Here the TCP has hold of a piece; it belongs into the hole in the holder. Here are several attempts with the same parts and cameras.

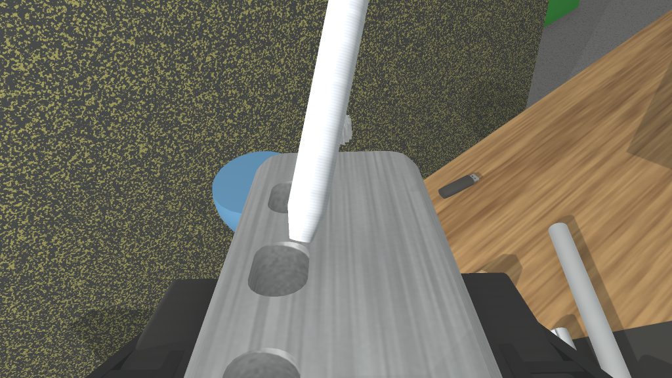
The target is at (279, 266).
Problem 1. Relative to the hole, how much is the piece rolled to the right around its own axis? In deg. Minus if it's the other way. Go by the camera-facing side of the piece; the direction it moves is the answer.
0
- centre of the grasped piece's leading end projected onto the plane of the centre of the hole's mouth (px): (302, 265)

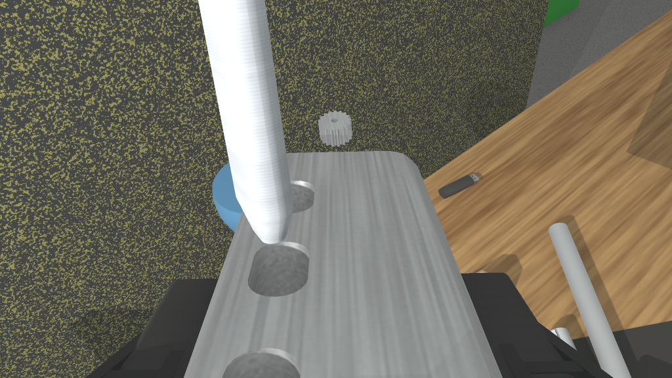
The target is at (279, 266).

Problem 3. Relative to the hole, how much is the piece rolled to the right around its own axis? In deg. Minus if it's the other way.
27
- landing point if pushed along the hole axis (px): (273, 284)

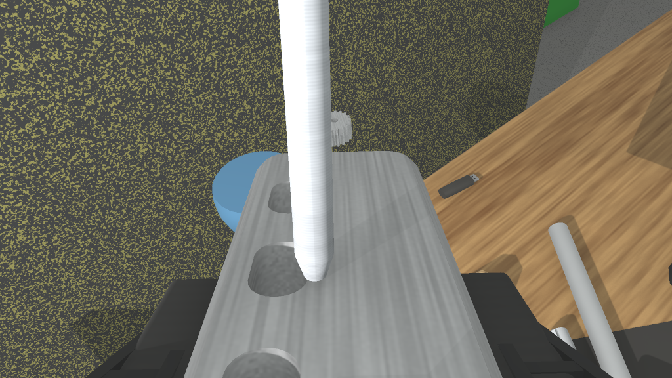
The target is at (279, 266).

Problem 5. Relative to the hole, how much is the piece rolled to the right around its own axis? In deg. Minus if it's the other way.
3
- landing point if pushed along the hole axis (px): (314, 268)

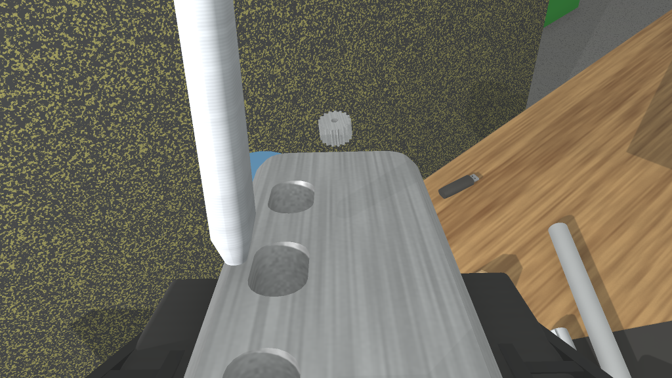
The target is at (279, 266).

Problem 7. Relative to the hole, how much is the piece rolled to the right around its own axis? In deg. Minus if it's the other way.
1
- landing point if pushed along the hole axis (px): (239, 268)

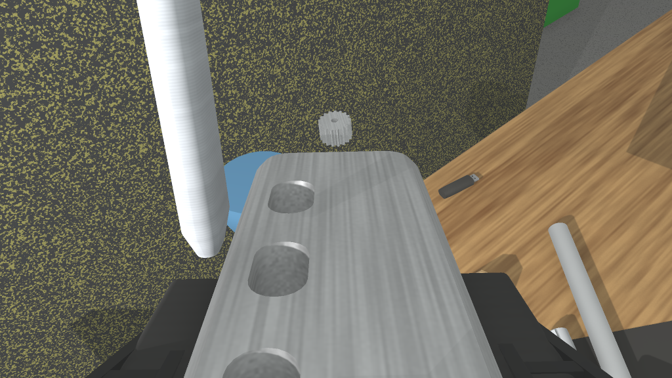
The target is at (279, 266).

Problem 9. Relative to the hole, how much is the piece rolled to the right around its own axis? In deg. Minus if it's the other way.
-1
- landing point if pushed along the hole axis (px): (213, 259)

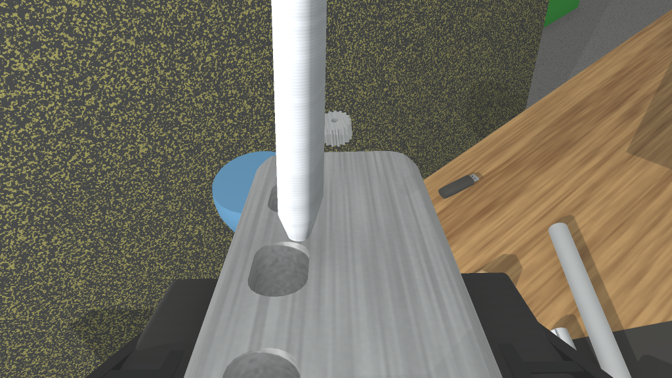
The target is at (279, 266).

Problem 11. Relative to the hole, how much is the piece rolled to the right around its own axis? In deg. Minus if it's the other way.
-10
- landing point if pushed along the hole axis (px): (302, 247)
